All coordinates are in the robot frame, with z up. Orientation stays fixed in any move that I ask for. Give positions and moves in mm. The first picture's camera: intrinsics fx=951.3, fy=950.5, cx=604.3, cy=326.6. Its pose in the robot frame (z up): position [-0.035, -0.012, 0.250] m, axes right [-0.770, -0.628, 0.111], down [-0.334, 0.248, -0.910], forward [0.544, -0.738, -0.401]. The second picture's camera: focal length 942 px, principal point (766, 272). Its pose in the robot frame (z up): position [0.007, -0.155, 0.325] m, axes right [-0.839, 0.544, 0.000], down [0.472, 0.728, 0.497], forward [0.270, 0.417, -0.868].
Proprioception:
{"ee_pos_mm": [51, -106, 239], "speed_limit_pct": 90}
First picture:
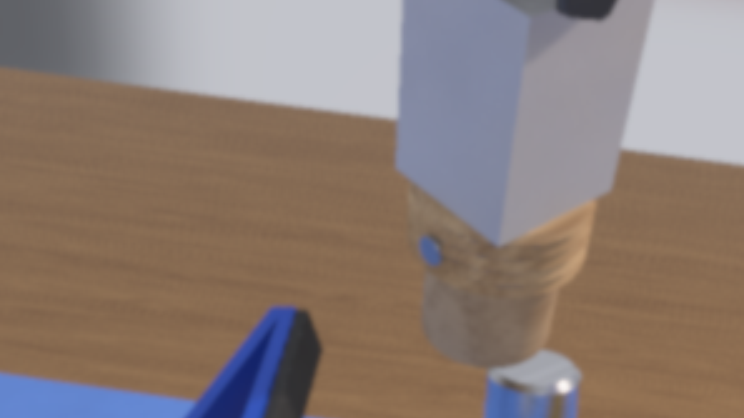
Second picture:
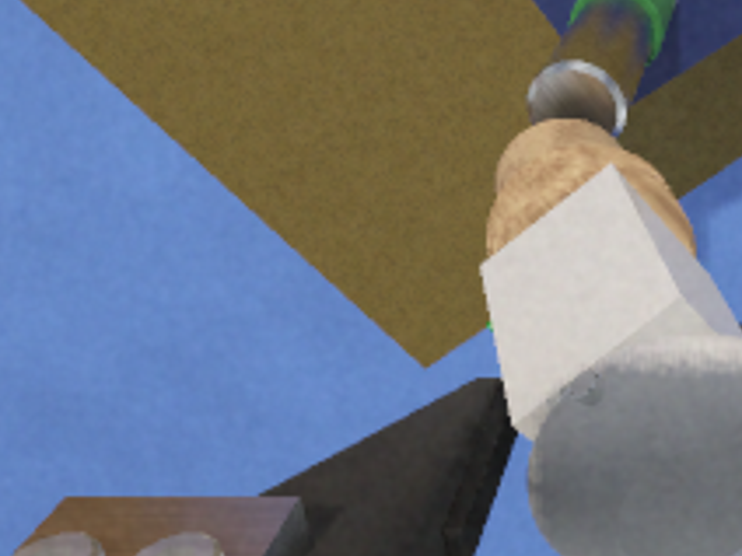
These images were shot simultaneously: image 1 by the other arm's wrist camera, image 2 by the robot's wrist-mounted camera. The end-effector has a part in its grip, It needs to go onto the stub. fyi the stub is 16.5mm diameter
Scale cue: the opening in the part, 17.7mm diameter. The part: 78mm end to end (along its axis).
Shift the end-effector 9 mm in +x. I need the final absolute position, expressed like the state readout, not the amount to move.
[60, -106, 239]
